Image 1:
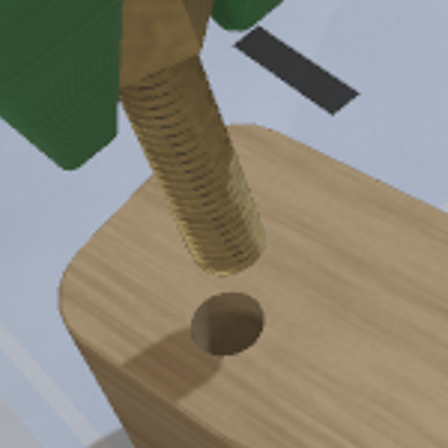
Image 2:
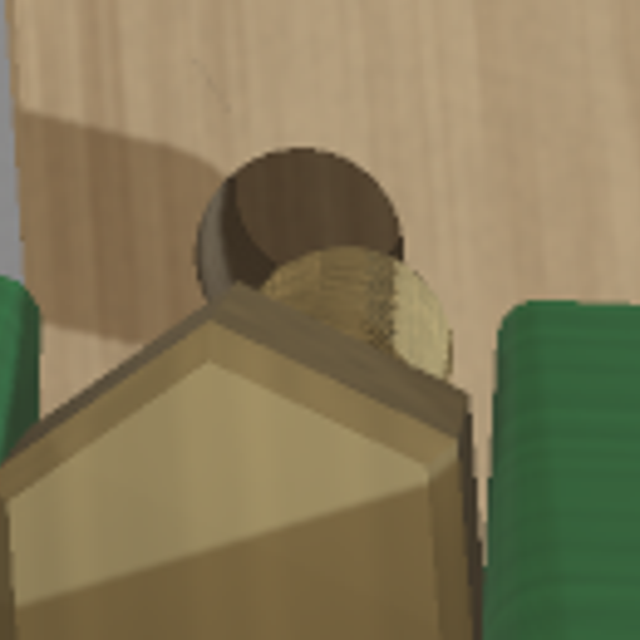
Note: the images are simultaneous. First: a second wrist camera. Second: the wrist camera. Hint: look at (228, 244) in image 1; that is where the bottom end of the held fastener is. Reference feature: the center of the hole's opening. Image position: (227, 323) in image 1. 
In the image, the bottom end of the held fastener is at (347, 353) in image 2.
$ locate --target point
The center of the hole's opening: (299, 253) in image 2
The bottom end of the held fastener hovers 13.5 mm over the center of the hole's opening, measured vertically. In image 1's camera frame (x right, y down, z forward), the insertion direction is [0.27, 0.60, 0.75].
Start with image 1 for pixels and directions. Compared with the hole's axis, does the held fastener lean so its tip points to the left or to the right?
right

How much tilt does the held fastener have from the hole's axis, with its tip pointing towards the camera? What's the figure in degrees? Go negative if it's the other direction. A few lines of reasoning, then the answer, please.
Tip at (228, 244)
30 mm back along its center line: (144, 42)
If it were straight, that would be at (153, 34)
The difference has a component of 4.1 px nearer to the camera
At about 8.11 px/mm, that's 4.1 / 8.11 = 0.5 mm
Its back end leans asin(0.5 / 30) = 1° that way, so its tip points further from the camera
=> -1
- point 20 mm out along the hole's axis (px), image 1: (184, 213)
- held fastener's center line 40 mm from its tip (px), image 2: (227, 606)
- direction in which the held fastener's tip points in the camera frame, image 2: [0.00, 0.09, 1.00]
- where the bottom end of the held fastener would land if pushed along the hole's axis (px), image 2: (361, 298)
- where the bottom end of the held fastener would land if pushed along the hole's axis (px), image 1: (253, 316)
